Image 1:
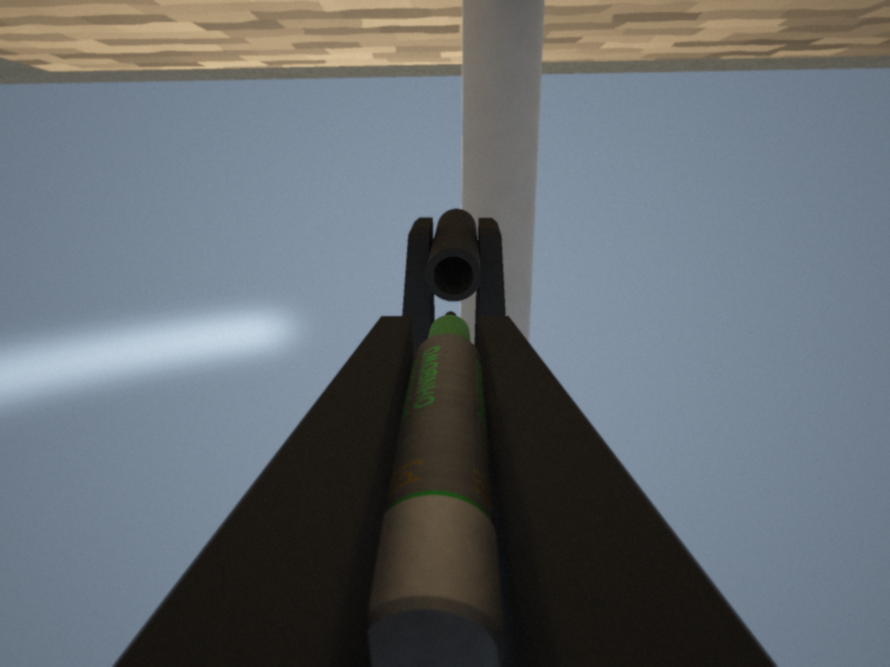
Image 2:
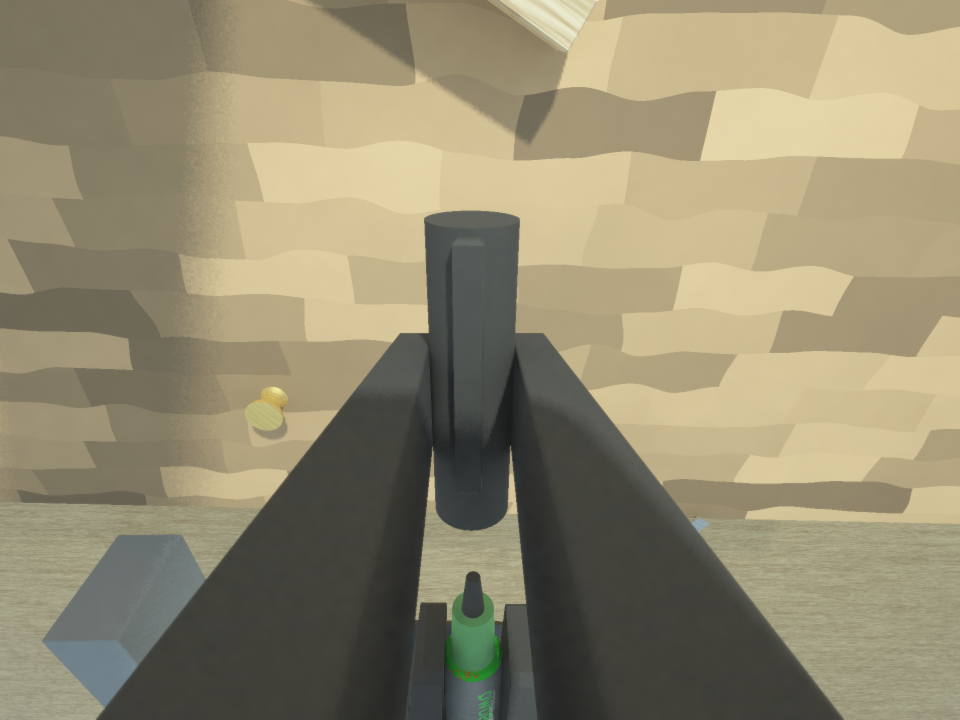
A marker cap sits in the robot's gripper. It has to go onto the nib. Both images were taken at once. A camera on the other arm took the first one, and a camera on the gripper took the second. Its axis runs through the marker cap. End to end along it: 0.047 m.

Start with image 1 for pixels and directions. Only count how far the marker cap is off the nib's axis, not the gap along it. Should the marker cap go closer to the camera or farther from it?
Farther
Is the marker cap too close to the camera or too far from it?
Too close
